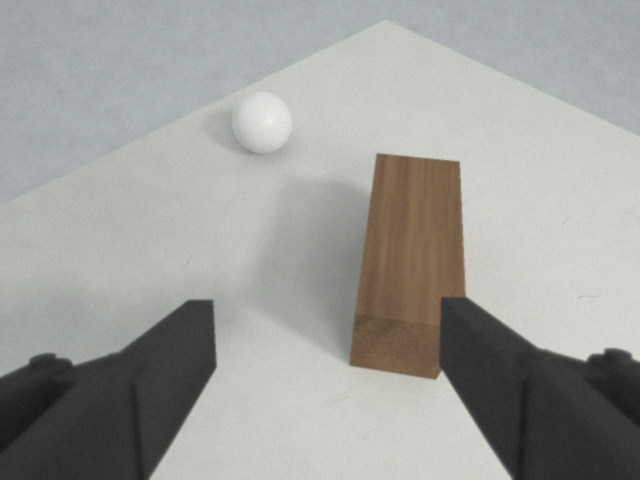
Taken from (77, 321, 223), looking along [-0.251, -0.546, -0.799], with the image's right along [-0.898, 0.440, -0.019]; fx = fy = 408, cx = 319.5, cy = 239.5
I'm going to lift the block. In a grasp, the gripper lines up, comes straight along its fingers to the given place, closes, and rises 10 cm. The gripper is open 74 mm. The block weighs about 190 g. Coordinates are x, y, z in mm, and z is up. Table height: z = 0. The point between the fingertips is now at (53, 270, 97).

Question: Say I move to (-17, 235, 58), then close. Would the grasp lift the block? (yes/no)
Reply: yes
